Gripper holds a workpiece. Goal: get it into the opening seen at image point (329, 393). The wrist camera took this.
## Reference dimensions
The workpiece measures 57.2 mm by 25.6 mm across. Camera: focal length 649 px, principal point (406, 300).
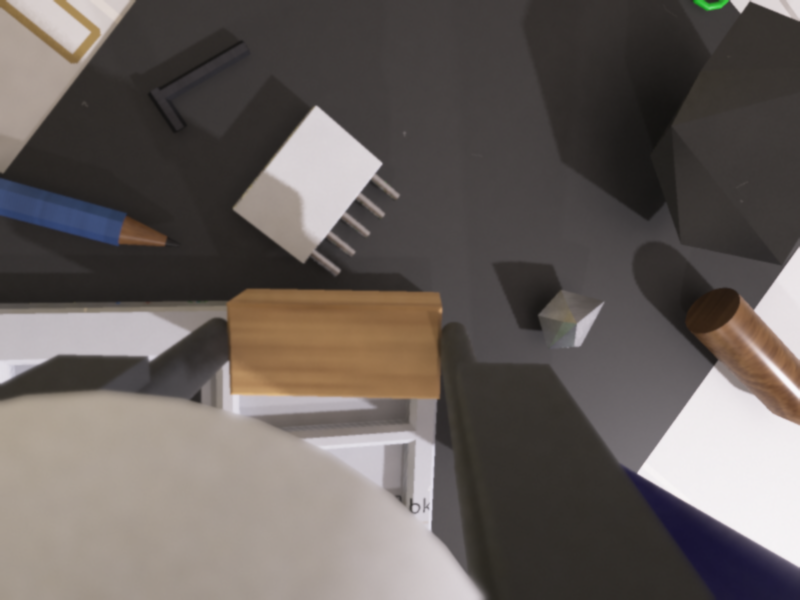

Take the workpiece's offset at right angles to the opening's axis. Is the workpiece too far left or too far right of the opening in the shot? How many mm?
Right, 2 mm
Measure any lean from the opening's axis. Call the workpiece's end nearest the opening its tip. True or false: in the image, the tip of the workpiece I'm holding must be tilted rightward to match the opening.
False
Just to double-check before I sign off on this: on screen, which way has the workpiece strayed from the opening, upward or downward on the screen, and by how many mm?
Upward, 25 mm
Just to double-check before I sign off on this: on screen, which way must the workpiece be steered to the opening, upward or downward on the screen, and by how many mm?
Downward, 25 mm
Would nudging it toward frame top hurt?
Yes
